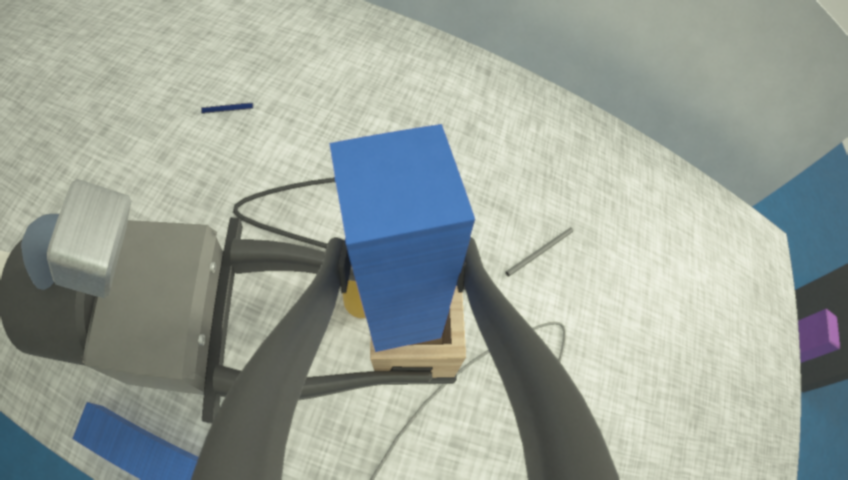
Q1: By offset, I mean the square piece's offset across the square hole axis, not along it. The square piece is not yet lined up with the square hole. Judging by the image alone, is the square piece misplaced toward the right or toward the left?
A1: Toward the left

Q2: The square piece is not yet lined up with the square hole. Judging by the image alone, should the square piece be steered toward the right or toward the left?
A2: Toward the right

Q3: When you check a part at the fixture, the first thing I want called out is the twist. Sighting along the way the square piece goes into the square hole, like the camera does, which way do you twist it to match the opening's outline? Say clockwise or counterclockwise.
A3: clockwise

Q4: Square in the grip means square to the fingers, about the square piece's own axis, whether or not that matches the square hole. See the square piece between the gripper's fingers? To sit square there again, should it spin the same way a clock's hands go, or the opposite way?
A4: It should spin the same way as a clock's hands, by 12°.

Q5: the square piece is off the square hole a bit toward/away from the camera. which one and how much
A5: toward, 1 mm

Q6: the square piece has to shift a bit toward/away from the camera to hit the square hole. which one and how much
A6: away, 1 mm
